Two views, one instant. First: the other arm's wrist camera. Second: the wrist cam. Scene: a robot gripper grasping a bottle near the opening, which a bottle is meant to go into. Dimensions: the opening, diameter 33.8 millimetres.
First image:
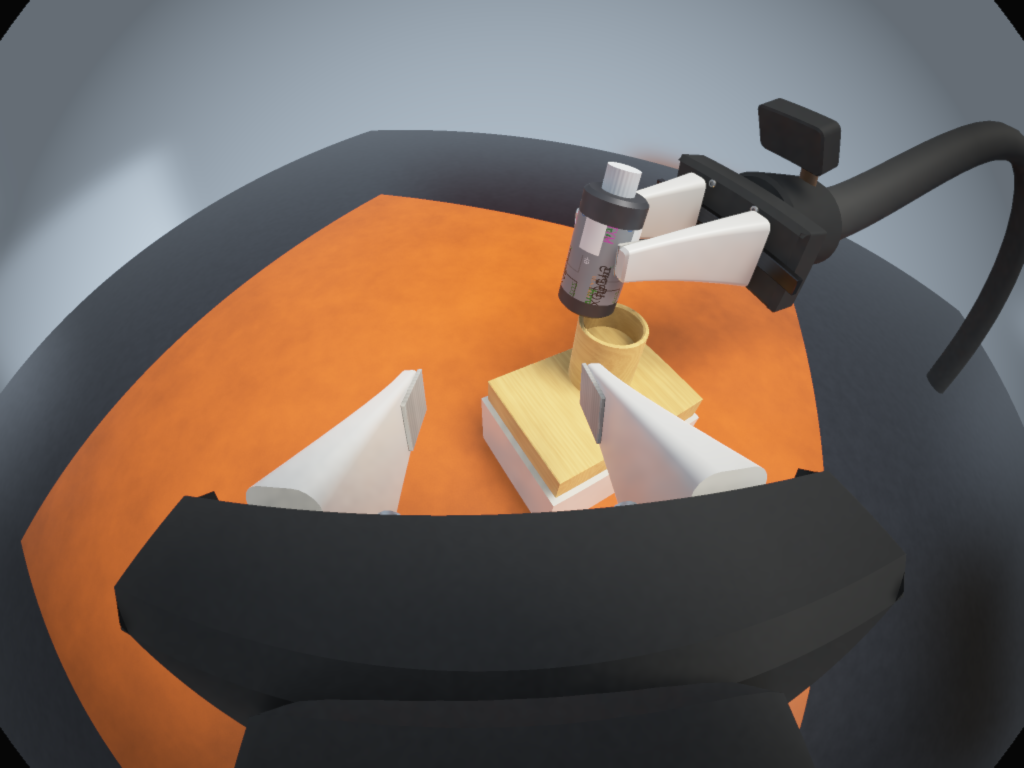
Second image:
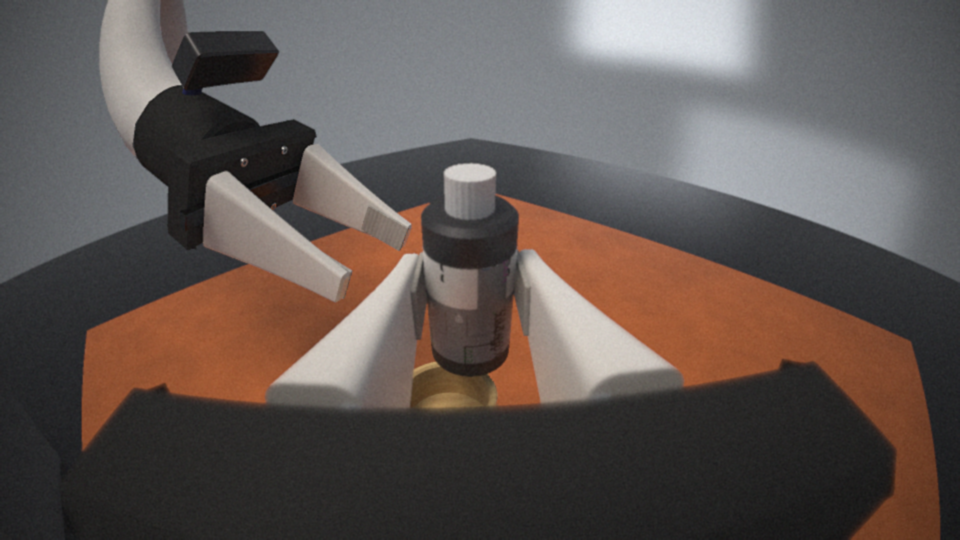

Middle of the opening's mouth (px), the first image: (614, 322)
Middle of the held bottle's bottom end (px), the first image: (585, 303)
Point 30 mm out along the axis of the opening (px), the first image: (626, 276)
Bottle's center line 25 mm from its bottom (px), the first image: (598, 262)
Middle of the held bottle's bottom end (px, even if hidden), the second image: (470, 351)
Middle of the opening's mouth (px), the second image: (446, 392)
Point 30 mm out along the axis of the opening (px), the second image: (441, 330)
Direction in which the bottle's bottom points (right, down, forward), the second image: [-0.01, 0.82, 0.57]
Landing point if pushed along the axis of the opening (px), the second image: (470, 368)
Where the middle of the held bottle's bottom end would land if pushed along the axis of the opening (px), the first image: (583, 316)
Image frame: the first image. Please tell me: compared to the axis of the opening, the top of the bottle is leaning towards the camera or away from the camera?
Away
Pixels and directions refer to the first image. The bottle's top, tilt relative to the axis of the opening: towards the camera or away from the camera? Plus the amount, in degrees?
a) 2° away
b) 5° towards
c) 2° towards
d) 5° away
d
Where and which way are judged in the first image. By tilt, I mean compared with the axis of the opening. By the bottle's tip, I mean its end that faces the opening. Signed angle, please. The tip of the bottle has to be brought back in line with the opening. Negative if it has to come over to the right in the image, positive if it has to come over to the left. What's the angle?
-5°
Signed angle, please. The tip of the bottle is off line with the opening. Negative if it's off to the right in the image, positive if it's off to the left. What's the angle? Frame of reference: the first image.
5°
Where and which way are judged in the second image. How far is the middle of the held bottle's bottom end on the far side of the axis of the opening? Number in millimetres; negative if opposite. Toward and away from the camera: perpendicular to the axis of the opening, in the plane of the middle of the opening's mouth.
+13.9
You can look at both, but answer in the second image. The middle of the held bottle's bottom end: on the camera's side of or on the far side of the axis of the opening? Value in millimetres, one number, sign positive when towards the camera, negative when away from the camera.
-13.9
